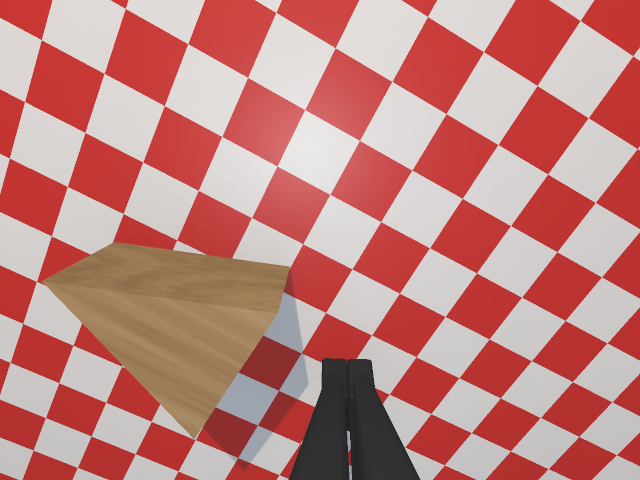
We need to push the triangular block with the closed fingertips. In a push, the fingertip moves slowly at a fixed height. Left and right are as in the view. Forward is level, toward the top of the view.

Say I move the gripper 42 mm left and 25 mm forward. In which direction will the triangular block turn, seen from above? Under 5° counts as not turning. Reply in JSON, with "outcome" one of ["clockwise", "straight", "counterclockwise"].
{"outcome": "straight"}
